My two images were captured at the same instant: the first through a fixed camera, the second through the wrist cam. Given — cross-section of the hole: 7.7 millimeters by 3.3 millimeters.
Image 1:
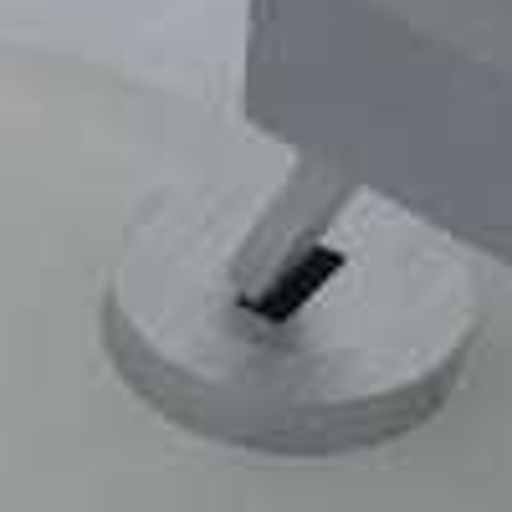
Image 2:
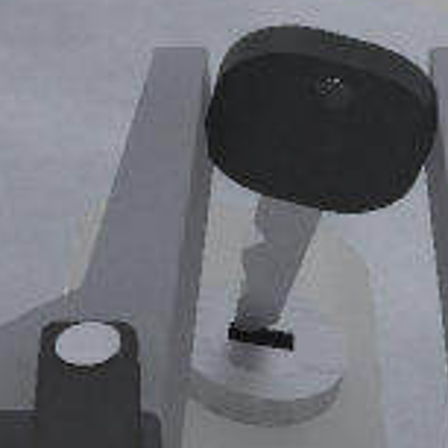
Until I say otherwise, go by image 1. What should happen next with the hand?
Swing the held workpiece's back end 18° to the left and 8° further from the camera, pivoting on its tip. Twist it 5° anticlockwise, as seen from its back end. Shift the held workpiece 2.4 mm to the right and 1.4 mm further from the camera. Then slide it straight in.
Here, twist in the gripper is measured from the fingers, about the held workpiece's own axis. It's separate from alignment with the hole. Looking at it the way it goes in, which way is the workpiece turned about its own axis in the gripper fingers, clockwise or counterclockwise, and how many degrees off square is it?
8° clockwise
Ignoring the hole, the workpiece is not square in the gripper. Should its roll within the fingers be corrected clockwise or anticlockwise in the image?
Anticlockwise
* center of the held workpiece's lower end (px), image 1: (249, 280)
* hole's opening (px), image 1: (291, 280)
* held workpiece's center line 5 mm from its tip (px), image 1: (286, 228)
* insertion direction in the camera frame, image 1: [0.00, 0.65, 0.76]
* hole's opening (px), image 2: (261, 336)
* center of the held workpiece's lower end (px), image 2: (244, 320)
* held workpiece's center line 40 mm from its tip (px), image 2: (327, 102)
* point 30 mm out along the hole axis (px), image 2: (322, 119)
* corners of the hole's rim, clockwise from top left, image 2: (229, 322), (293, 333), (293, 351), (228, 340)
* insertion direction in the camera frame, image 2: [-0.24, 0.83, 0.51]
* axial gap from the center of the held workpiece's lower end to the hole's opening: 0.6 mm
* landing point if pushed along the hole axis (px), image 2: (243, 324)
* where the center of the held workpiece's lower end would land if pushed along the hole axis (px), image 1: (247, 288)
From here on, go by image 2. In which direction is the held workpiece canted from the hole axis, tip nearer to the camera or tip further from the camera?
further
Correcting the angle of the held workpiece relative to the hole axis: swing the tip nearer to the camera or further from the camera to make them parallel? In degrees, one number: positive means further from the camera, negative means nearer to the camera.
-19
